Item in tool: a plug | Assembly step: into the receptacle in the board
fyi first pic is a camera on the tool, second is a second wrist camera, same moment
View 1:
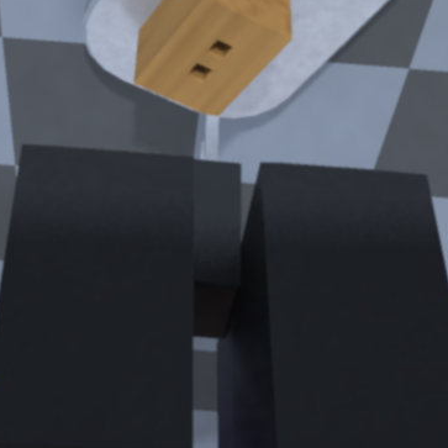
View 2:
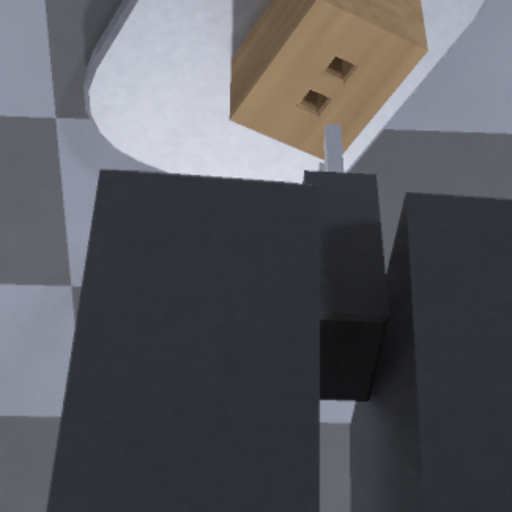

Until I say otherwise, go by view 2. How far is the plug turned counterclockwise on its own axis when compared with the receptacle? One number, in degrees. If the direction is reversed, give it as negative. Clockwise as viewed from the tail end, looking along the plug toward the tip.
25.0
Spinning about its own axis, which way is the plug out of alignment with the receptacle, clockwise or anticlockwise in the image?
It's out anticlockwise.
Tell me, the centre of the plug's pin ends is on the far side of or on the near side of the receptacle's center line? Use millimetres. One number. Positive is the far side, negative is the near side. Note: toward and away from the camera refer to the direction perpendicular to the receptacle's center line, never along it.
-1
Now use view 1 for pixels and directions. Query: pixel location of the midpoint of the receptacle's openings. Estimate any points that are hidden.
(210, 62)
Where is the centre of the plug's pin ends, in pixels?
(209, 132)
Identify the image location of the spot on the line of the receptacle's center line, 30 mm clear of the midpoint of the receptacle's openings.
(200, 354)
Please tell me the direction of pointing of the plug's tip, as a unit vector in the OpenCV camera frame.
[0.05, -0.79, 0.61]
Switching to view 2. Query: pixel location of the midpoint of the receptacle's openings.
(326, 86)
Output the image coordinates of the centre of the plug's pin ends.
(329, 149)
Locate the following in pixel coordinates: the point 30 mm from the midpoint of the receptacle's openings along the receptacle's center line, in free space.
(346, 428)
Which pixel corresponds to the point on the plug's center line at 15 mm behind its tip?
(338, 319)
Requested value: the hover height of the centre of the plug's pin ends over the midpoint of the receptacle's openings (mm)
8 mm
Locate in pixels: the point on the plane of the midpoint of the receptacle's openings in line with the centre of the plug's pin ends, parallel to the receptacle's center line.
(324, 76)
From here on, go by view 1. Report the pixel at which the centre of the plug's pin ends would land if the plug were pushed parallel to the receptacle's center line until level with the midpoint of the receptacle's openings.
(211, 68)
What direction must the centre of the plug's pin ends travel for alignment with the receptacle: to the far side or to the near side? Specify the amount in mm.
Near side, 1 mm
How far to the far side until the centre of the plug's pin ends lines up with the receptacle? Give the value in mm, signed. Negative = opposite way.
-1
